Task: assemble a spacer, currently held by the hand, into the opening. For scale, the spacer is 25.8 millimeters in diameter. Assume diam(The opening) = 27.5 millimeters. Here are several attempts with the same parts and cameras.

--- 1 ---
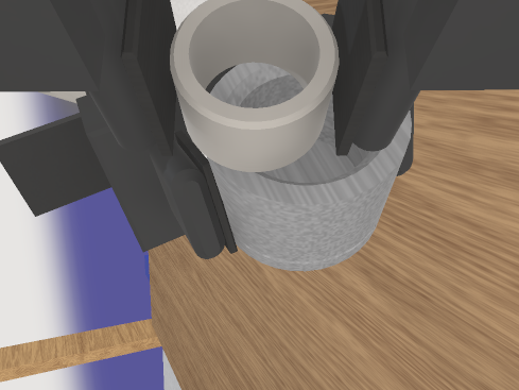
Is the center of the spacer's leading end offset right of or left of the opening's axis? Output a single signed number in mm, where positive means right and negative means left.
-9

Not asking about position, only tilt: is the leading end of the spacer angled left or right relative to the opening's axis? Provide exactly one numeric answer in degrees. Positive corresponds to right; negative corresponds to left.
-3

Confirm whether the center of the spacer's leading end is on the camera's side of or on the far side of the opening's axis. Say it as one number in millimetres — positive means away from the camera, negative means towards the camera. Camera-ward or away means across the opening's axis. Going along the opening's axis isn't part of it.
-1

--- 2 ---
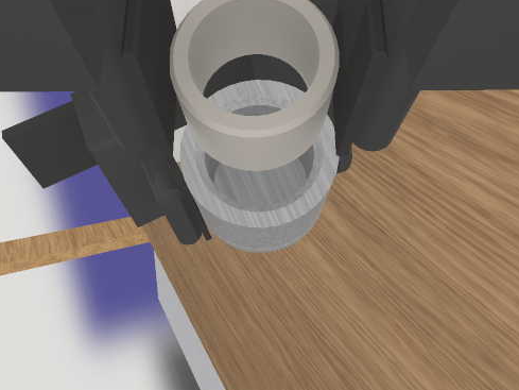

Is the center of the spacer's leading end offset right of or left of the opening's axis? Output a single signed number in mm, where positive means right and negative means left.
0

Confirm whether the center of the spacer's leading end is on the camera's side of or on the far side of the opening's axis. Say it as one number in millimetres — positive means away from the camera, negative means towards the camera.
-4
